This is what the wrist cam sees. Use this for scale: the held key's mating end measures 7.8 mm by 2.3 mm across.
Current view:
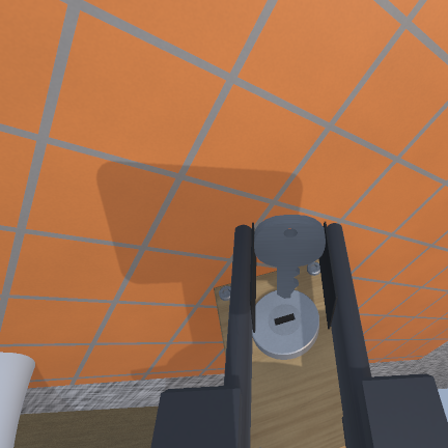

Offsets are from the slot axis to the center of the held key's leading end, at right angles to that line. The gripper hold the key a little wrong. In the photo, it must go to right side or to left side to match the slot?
Left side
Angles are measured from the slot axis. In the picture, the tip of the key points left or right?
left
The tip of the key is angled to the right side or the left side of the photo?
It is angled to the left side.
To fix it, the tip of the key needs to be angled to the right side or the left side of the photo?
It needs to be angled to the right side.
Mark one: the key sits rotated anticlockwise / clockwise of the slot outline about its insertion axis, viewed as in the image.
clockwise
